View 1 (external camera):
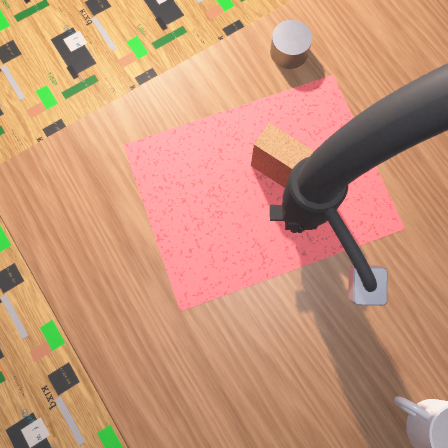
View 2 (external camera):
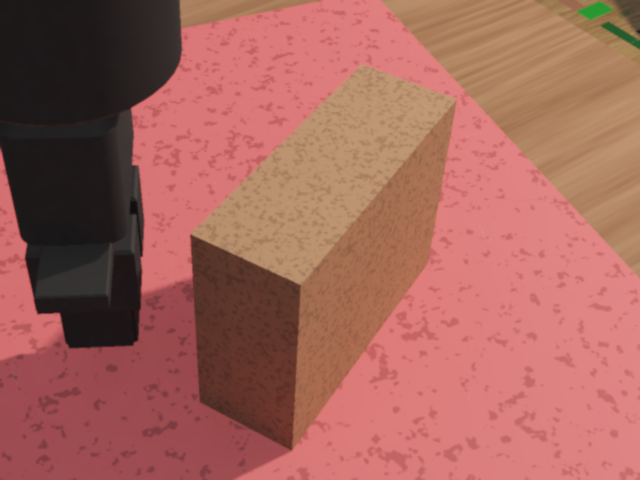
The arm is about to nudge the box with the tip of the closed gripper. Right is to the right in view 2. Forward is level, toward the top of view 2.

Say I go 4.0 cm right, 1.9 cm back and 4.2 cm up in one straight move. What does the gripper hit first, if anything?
The box
